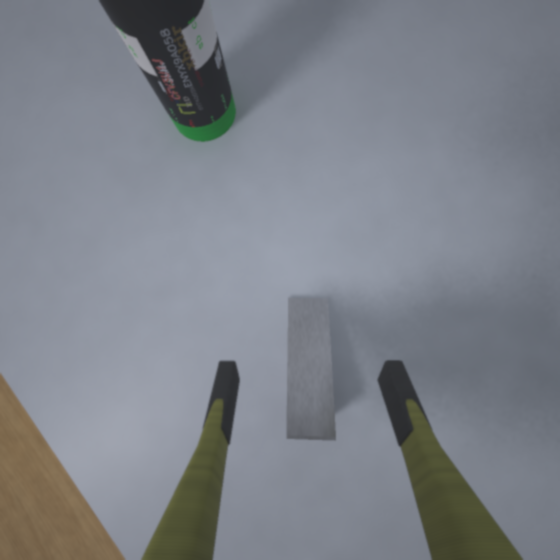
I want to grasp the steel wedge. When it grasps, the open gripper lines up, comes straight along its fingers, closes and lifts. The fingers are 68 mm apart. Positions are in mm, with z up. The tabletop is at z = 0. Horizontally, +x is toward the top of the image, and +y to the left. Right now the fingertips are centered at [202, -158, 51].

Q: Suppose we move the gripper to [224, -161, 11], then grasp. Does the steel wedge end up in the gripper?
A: Yes

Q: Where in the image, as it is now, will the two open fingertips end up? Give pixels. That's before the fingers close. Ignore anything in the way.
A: [256, 320] and [360, 319]

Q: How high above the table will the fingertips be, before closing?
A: 11 mm
